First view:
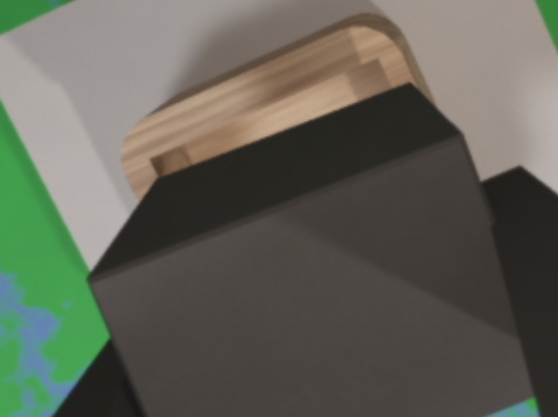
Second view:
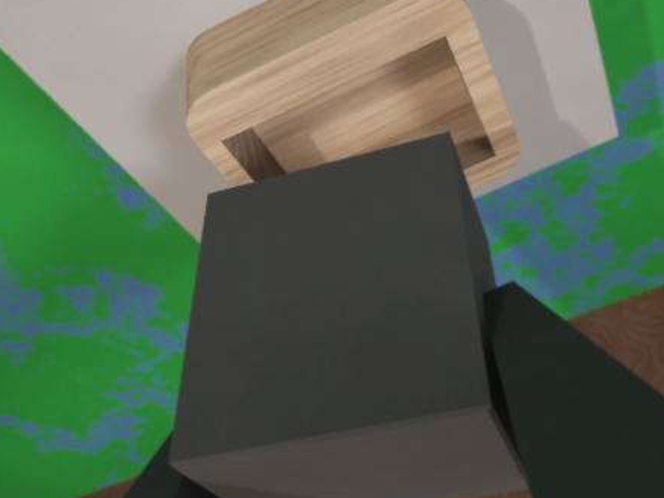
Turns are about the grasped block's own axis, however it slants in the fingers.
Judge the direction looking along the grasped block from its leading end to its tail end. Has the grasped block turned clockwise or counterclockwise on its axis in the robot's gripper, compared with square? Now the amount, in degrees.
counterclockwise, 4.2°

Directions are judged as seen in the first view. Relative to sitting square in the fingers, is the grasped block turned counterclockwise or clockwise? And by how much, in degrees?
clockwise, 4.2°

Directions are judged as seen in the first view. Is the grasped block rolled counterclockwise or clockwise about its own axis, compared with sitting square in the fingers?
clockwise

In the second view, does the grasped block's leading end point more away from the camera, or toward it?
away

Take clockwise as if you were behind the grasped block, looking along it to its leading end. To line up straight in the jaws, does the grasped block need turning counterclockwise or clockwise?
counterclockwise
